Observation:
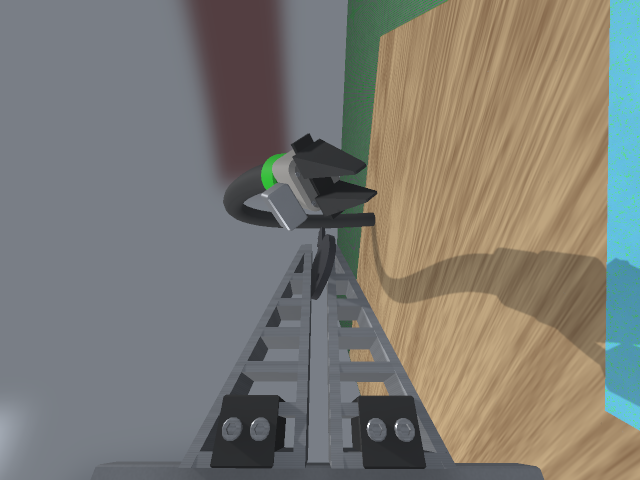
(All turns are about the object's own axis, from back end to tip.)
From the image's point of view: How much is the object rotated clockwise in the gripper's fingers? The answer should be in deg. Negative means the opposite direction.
20
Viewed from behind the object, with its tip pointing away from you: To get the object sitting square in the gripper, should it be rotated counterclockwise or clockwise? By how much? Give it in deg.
Counterclockwise, 20 degrees
